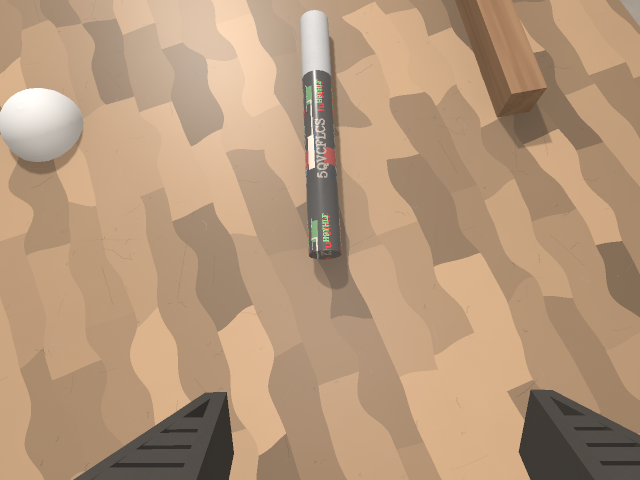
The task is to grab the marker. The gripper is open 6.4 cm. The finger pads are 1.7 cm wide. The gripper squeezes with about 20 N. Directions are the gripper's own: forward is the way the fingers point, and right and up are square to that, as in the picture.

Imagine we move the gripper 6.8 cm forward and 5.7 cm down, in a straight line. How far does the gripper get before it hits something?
All the way

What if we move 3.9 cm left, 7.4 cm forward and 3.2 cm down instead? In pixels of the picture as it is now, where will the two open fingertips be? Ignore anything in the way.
(176, 346) and (337, 345)
